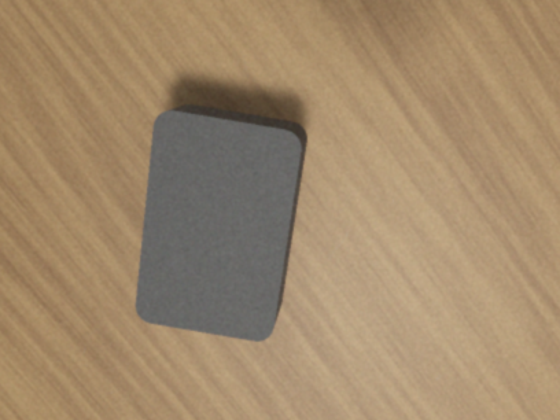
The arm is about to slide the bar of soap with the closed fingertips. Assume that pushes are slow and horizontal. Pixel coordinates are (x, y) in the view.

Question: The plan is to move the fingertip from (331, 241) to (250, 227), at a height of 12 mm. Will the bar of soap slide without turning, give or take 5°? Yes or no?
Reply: Yes
